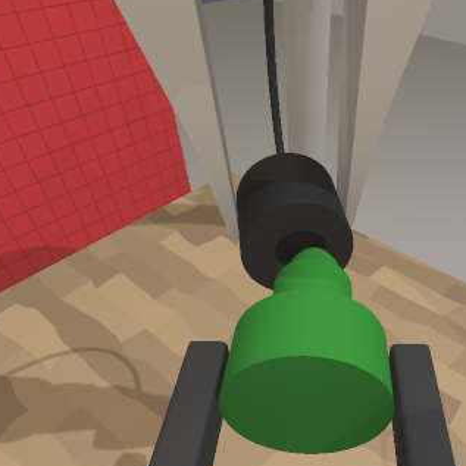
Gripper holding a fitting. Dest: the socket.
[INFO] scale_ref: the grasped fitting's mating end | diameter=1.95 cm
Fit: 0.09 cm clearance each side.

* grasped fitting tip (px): (314, 262)
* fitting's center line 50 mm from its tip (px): (309, 362)
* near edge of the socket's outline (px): (295, 233)
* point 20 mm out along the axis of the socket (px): (308, 287)
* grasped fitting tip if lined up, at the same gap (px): (304, 267)
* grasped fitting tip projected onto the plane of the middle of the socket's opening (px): (310, 248)

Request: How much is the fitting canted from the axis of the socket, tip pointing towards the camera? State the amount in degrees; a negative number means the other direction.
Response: -5

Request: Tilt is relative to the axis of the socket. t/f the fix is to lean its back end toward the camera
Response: false

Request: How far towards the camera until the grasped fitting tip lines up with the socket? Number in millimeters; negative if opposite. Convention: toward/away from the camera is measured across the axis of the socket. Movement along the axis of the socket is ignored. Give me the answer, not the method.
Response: -1.4

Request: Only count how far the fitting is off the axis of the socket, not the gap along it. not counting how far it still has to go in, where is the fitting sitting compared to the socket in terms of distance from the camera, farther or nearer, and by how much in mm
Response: nearer, 1.4 mm

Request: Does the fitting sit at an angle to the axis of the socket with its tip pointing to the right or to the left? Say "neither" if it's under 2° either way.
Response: right

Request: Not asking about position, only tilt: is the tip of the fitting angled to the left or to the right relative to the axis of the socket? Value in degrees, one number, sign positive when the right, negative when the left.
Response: 11

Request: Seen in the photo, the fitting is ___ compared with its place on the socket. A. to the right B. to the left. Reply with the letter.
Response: A

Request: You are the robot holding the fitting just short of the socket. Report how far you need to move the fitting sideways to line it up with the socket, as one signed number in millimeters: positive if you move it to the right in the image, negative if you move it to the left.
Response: -4.3 mm
